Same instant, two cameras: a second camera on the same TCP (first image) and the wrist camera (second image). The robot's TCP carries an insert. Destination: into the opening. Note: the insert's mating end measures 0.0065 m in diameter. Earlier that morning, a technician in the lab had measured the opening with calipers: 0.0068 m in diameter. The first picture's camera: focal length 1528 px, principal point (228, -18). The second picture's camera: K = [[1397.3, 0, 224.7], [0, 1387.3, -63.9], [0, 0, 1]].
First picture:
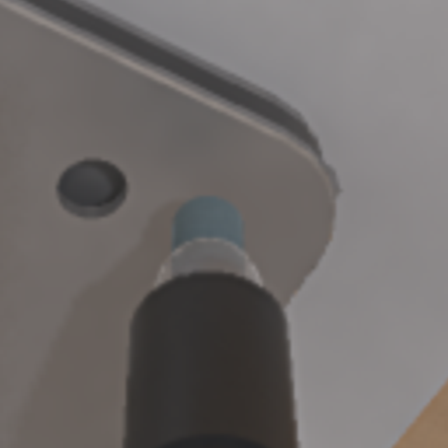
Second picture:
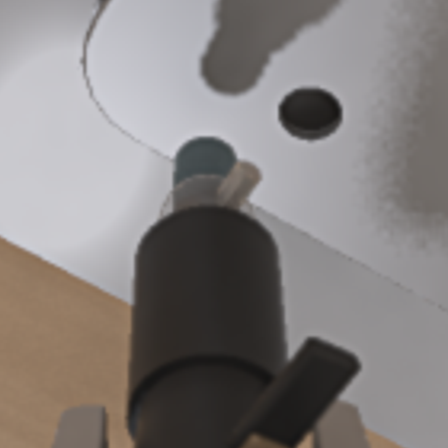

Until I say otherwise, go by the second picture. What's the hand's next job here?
Tilt the insert's tail end 5° left, pivoting on its leading end. Shift the insert 10.3 mm right and 1.4 mm closer to the camera. Then guide it straight in.
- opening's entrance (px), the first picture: (92, 189)
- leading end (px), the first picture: (207, 223)
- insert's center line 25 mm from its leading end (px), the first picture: (210, 413)
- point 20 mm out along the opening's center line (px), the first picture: (98, 322)
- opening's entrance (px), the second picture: (310, 113)
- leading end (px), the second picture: (205, 161)
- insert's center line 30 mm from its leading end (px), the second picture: (209, 376)
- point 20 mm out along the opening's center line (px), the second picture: (307, 233)
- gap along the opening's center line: 8.0 mm
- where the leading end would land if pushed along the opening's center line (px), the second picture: (211, 117)
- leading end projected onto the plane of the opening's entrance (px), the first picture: (199, 175)
